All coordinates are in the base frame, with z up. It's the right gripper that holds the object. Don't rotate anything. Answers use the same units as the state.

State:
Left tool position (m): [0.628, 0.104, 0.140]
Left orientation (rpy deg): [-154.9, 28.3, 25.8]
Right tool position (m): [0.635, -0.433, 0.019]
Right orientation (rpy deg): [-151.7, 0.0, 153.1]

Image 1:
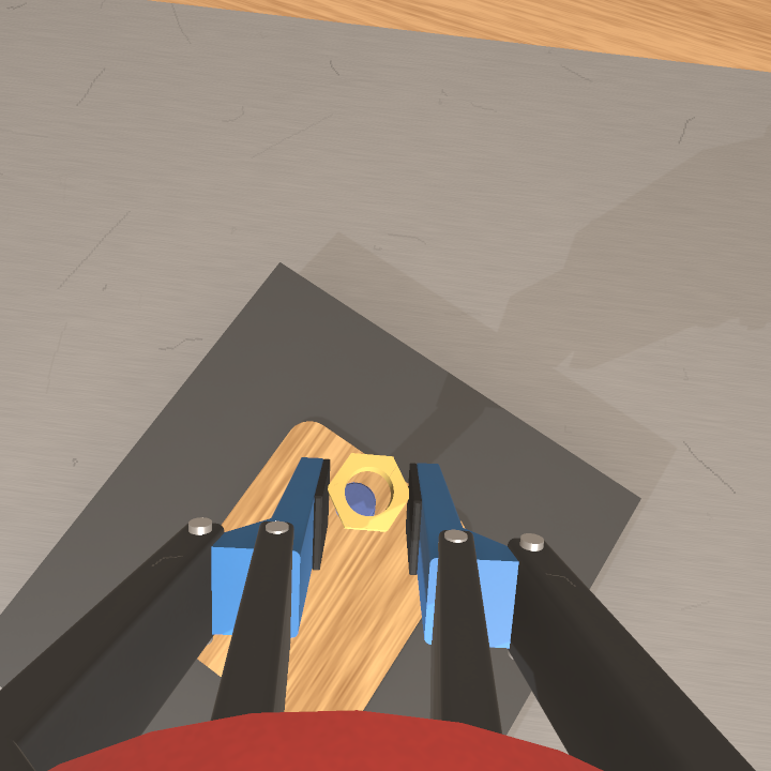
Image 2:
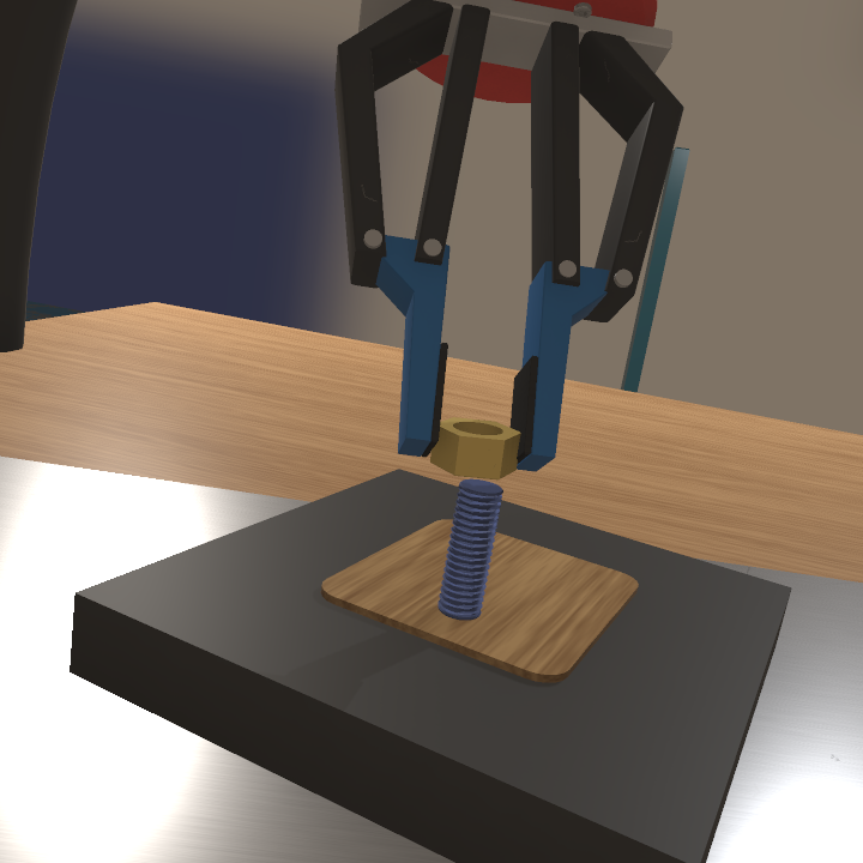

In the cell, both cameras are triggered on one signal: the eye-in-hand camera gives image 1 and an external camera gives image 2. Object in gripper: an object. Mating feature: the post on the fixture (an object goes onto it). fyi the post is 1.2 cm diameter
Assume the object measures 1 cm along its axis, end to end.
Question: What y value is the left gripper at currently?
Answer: 0.104 m
